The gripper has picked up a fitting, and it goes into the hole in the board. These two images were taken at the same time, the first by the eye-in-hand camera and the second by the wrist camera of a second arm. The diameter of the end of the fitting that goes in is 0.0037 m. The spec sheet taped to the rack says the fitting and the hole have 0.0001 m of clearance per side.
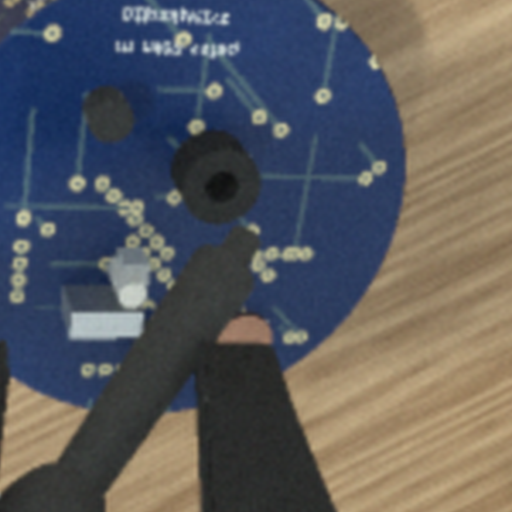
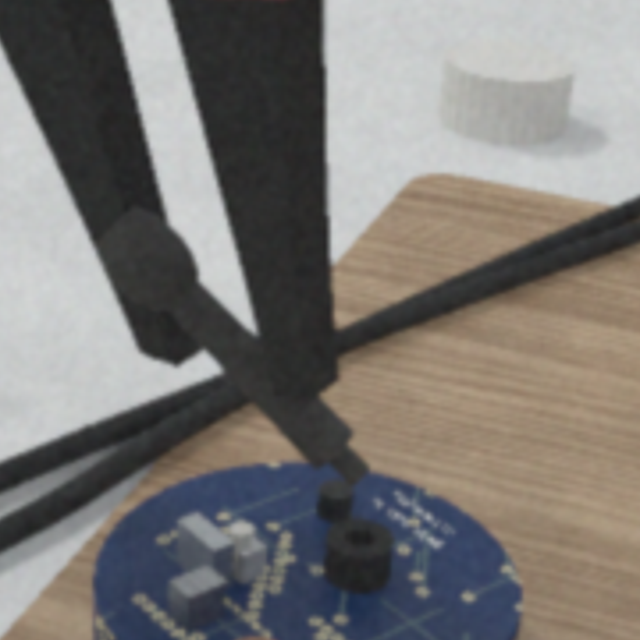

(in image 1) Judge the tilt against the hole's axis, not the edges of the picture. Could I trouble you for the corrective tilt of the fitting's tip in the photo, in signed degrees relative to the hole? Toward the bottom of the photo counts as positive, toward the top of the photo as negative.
+21°

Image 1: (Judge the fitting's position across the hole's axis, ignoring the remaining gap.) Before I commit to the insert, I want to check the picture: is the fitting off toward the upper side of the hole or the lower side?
It's off toward the lower side in the picture.

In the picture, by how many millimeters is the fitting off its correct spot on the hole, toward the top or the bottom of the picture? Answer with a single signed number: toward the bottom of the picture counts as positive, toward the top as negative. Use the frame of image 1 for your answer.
+1 mm

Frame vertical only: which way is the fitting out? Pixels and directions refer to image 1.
Toward the bottom

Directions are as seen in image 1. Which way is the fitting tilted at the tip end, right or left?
Right
